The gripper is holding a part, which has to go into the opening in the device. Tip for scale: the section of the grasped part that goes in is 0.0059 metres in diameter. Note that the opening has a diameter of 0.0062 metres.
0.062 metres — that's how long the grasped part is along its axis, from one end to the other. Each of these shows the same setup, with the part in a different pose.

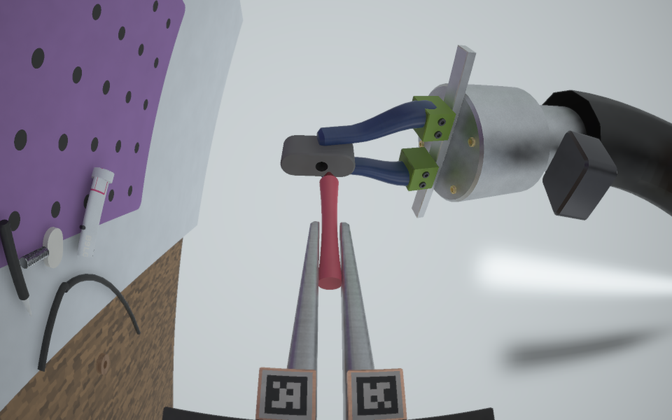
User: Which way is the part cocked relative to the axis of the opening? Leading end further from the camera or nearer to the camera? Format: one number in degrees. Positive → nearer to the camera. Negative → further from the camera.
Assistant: 0.0
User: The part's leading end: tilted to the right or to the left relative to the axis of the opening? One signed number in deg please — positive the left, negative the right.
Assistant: 0.0
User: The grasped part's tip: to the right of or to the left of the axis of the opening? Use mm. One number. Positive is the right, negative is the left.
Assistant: 3.6
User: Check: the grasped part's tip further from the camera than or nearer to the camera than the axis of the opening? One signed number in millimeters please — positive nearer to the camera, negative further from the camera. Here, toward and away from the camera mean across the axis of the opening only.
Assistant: -1.1

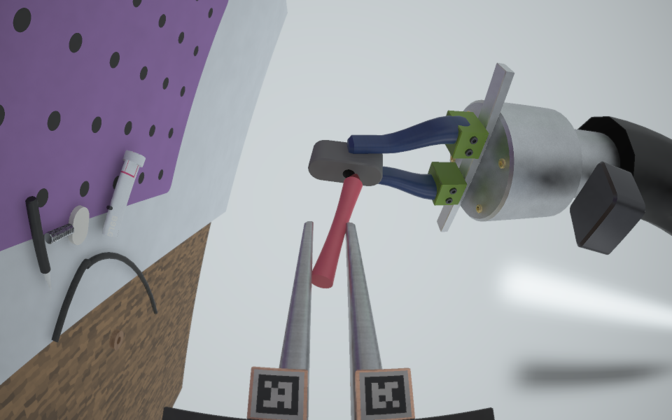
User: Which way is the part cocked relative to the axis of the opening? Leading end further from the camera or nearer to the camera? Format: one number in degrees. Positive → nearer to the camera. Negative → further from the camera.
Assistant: -0.4
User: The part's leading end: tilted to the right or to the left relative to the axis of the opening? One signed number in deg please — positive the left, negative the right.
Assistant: -7.8
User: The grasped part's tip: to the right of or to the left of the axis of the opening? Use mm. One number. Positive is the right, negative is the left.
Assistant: 3.5
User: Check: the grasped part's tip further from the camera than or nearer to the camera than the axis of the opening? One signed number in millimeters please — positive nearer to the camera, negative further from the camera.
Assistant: 1.4

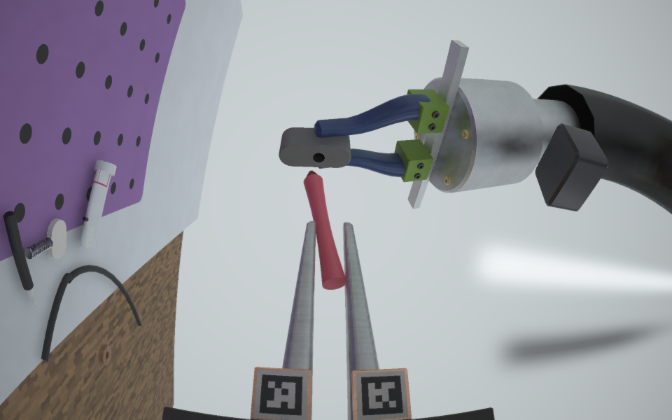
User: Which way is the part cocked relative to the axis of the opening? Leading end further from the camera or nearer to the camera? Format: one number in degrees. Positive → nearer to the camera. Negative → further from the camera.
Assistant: 0.5
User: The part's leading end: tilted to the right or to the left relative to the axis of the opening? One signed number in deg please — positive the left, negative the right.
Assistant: 9.7
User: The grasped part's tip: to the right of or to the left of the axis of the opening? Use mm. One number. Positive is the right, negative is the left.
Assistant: -3.5
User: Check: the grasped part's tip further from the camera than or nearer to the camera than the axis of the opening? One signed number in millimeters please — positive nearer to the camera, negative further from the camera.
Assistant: 0.2

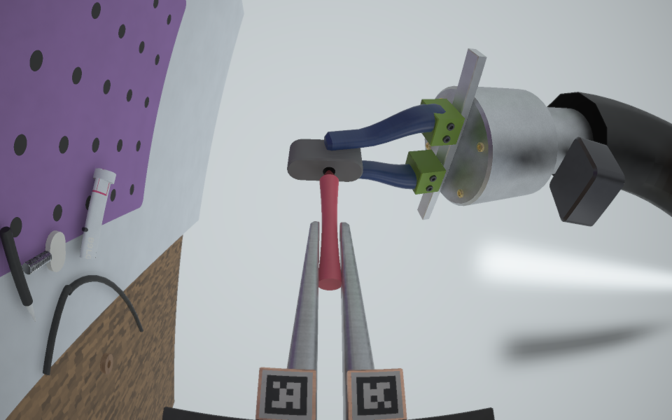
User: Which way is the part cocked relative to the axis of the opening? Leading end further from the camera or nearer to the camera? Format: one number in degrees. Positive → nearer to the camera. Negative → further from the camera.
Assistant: 0.0
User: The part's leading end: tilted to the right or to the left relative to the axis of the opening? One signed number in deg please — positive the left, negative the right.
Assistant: 0.0
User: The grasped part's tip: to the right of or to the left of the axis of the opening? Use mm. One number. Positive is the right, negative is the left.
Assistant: 0.0
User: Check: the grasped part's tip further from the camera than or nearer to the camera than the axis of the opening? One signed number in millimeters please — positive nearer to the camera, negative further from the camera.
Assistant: 0.0
